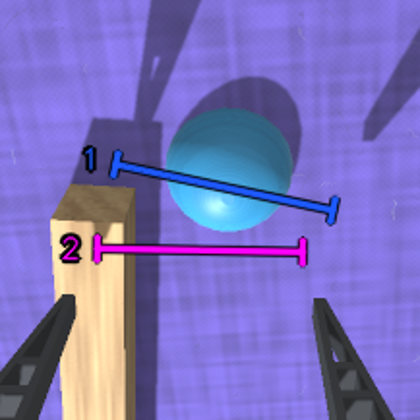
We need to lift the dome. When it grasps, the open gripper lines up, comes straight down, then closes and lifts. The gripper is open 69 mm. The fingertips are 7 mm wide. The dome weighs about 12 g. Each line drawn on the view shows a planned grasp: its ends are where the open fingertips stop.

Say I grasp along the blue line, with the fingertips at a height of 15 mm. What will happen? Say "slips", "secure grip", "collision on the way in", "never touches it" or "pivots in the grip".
slips
